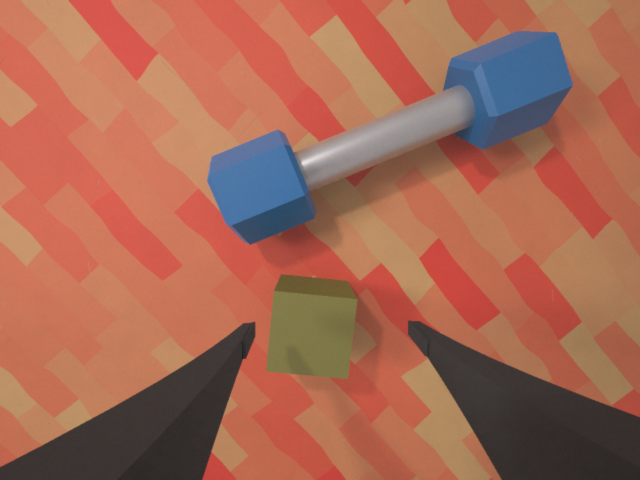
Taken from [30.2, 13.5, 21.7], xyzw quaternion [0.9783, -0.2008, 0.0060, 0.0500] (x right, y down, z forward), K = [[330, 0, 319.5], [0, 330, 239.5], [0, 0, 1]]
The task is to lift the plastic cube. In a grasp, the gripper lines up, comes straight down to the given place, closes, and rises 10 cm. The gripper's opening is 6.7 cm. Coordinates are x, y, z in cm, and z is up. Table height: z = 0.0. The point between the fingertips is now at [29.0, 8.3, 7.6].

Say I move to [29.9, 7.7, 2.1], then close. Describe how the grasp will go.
A finger hits the plastic cube on the way in.

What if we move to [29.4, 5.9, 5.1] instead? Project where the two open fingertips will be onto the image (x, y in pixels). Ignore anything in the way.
[289, 348] and [417, 347]

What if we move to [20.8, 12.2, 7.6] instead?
[41, 322] and [200, 321]

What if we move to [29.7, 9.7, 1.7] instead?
[272, 268] and [381, 267]

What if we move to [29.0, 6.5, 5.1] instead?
[277, 342] and [406, 341]
